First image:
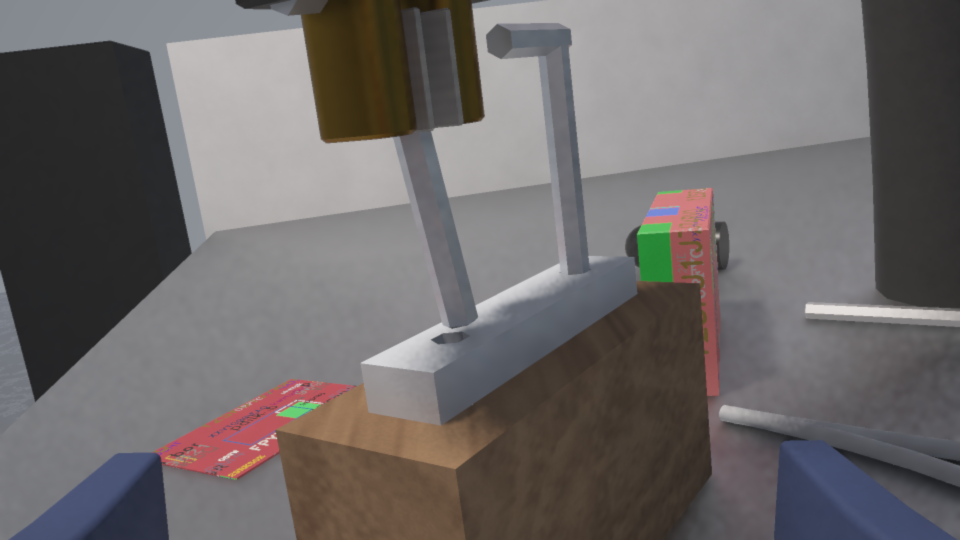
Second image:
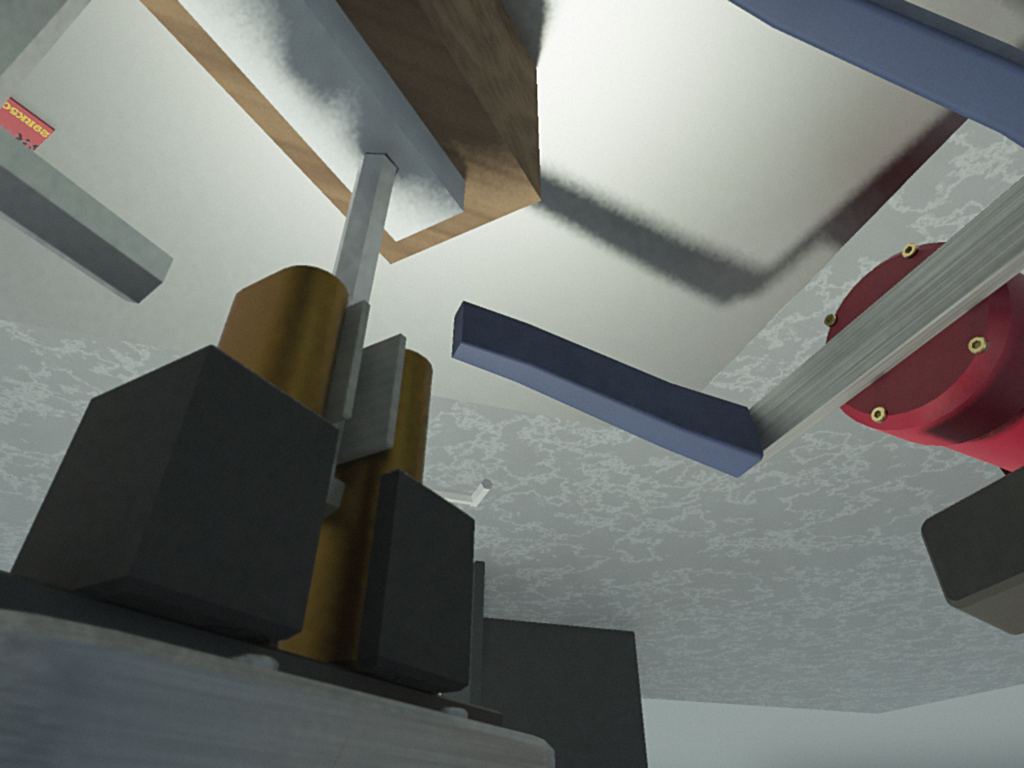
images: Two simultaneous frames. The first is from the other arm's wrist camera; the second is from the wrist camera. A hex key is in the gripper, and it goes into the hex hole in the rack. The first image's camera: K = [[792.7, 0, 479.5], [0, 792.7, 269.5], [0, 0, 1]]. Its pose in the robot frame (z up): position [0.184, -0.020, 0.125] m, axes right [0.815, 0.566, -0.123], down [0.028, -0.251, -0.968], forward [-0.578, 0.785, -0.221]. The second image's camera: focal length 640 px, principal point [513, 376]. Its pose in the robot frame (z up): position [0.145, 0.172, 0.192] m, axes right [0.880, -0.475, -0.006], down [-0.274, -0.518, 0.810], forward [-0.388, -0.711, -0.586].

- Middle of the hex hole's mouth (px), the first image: [450, 337]
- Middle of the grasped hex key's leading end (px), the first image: [460, 322]
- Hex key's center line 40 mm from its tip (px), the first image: [414, 145]
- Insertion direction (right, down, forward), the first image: [0.12, 0.97, 0.22]
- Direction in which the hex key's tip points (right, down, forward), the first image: [0.24, 0.95, 0.22]
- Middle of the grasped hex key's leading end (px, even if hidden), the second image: [377, 165]
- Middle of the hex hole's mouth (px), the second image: [378, 168]
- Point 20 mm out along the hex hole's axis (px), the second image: [365, 229]
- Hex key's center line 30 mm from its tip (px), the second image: [352, 276]
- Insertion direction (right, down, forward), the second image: [0.01, -0.81, 0.59]
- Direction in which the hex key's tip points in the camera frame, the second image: [0.05, -0.87, 0.50]
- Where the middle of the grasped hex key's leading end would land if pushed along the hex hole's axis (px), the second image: [379, 157]
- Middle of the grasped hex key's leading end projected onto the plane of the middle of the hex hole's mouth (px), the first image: [462, 335]
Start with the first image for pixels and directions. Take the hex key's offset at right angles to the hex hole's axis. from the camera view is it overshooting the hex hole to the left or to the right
to the right
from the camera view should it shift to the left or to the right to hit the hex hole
to the left
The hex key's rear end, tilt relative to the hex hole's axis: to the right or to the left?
Left
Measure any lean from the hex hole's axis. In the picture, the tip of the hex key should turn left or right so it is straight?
left
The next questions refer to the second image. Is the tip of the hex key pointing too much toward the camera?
Yes
